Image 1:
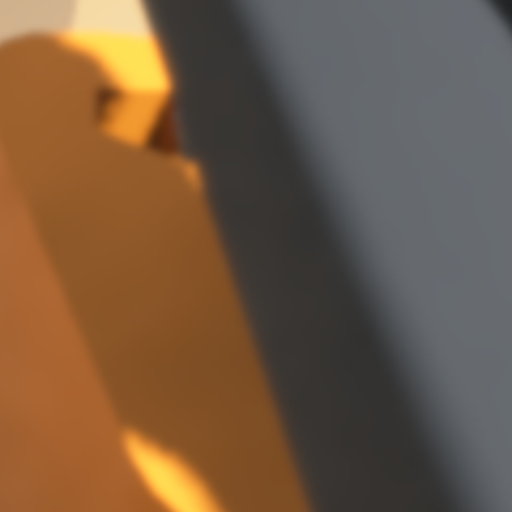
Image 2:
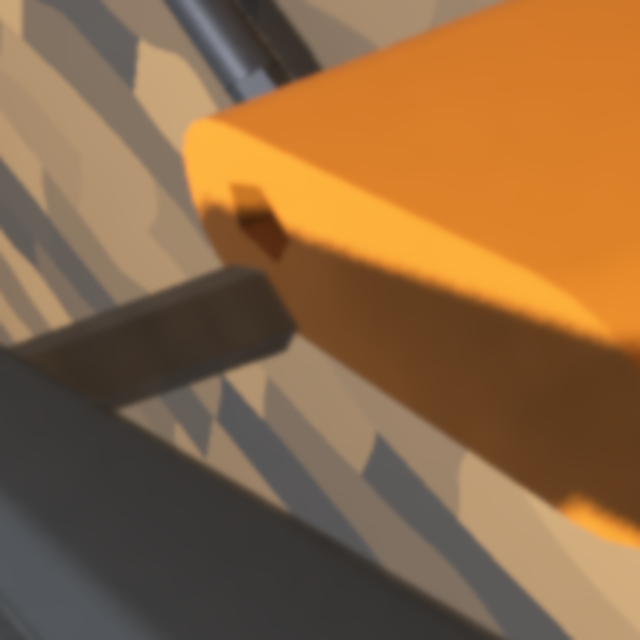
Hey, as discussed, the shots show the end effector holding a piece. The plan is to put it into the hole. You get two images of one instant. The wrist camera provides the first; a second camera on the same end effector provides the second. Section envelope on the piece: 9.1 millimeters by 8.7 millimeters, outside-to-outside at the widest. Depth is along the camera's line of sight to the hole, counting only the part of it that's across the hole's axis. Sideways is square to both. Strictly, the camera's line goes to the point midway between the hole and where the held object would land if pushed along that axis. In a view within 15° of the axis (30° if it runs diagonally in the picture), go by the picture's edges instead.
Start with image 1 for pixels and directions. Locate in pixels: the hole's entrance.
x=149, y=118
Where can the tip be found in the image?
x=235, y=148
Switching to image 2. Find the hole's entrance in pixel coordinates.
x=258, y=219
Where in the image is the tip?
x=265, y=304
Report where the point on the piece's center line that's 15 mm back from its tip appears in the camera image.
x=95, y=365
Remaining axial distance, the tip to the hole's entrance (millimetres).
7.7 mm
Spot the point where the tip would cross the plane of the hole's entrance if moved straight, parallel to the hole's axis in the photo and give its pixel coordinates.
x=356, y=272
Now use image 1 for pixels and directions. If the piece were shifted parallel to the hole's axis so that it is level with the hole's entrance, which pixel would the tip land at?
x=220, y=235
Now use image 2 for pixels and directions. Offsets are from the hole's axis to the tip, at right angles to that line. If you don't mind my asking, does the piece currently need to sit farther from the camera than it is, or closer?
farther
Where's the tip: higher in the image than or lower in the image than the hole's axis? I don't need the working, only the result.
Lower
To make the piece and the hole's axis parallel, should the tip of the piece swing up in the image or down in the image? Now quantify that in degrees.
0°
